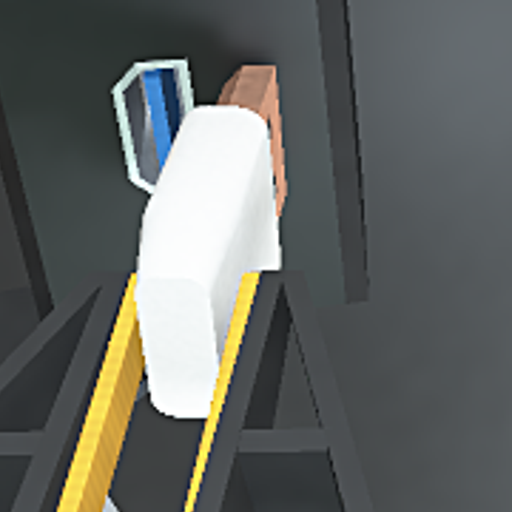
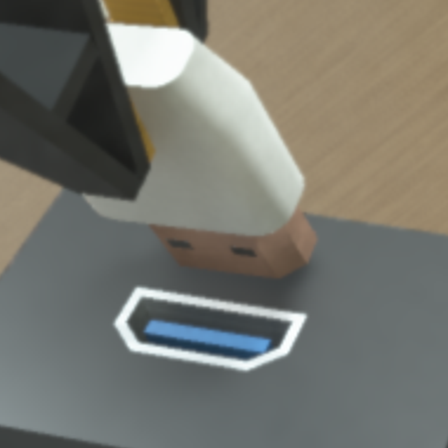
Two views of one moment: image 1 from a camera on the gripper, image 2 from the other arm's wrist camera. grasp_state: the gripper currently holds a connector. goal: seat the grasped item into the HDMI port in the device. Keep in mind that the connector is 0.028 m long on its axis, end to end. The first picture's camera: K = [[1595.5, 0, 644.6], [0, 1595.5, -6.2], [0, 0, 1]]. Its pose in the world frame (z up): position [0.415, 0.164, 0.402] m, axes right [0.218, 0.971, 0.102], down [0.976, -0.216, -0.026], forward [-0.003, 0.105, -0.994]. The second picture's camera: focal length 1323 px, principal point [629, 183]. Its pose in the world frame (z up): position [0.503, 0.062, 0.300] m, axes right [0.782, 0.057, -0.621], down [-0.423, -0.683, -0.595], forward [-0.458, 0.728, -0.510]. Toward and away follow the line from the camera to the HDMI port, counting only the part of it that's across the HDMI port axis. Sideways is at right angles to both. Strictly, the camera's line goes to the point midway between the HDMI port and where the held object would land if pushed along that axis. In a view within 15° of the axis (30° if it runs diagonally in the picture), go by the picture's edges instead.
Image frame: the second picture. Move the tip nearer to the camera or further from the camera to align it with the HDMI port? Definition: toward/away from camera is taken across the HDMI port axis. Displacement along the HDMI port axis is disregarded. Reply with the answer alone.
nearer

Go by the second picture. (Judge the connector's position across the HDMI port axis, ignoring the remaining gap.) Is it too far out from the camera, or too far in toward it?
Too far out from the camera, 6.7 mm.

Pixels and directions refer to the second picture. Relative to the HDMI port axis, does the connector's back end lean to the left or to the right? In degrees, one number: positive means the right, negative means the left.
-9.9

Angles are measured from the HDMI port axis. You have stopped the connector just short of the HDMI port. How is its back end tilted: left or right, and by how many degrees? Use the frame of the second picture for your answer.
Left, 9.9°

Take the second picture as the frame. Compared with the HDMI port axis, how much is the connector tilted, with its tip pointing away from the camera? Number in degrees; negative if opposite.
5.2

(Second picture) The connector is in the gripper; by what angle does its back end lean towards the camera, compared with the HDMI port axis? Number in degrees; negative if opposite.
5.2

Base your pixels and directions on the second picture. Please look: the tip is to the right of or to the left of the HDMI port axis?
right

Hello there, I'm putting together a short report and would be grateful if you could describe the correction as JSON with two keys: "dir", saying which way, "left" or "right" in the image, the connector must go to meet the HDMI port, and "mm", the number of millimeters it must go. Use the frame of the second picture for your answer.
{"dir": "left", "mm": 4.9}
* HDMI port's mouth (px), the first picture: [159, 132]
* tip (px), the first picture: [255, 128]
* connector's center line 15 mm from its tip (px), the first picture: [217, 238]
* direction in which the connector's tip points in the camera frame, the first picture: [0.00, -0.52, 0.85]
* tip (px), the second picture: [239, 252]
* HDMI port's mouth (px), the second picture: [204, 330]
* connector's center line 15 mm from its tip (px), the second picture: [171, 153]
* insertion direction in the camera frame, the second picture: [0.01, 0.70, 0.71]
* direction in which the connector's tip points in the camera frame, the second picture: [0.13, 0.58, 0.81]
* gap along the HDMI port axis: 0.9 mm
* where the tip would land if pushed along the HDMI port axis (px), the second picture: [241, 258]
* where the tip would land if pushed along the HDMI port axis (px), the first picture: [256, 122]
